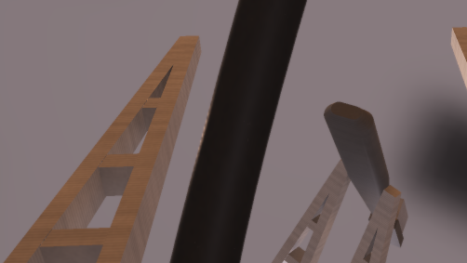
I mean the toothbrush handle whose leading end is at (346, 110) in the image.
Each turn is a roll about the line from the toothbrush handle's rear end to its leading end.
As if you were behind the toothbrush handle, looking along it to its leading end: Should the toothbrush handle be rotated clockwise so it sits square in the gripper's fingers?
No
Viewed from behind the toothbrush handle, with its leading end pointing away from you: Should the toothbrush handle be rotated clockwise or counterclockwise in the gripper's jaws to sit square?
Counterclockwise
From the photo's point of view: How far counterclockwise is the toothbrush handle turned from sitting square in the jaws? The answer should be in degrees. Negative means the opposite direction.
16
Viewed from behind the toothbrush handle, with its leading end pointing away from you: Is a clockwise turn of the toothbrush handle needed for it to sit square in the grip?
No
